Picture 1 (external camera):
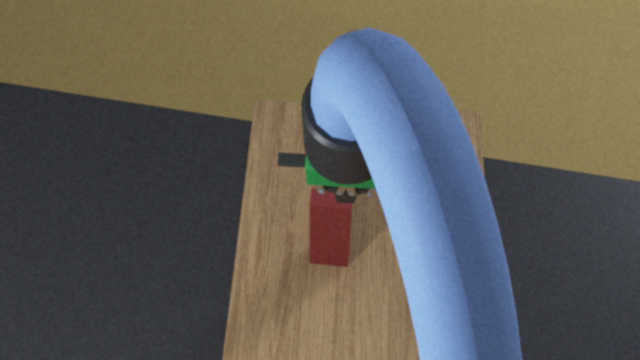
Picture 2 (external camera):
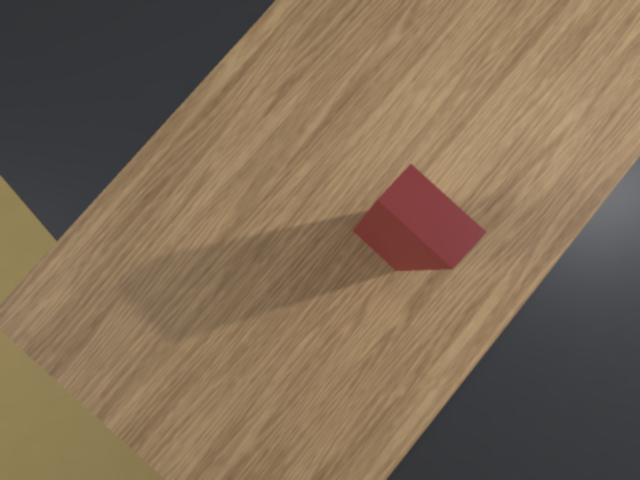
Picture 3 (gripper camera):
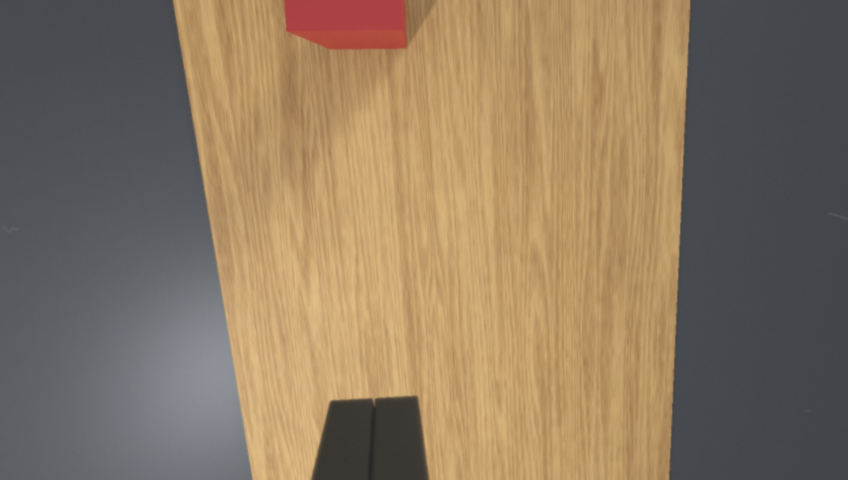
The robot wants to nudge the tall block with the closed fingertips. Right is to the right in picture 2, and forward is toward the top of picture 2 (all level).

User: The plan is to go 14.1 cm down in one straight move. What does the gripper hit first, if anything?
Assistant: Nothing
